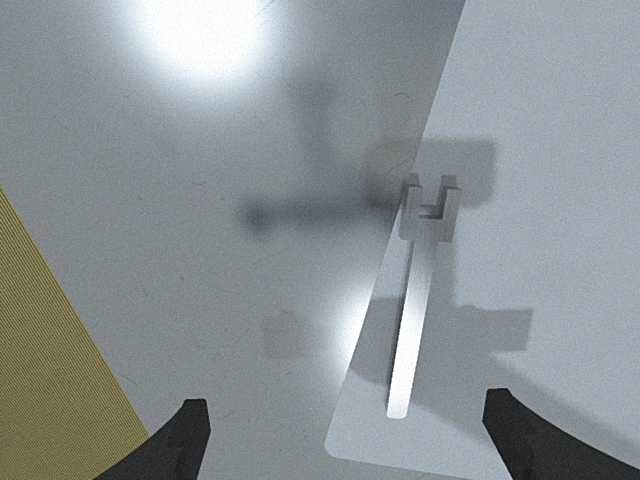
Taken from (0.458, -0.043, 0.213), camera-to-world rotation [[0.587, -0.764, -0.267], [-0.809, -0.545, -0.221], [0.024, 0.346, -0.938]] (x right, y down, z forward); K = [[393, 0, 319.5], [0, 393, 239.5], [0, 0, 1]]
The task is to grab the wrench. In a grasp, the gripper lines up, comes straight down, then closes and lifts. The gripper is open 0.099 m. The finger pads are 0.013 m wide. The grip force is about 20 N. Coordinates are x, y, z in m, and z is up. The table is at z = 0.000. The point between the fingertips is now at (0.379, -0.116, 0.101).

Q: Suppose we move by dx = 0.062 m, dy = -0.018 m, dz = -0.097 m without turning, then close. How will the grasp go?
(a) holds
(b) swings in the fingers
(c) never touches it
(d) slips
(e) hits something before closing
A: a
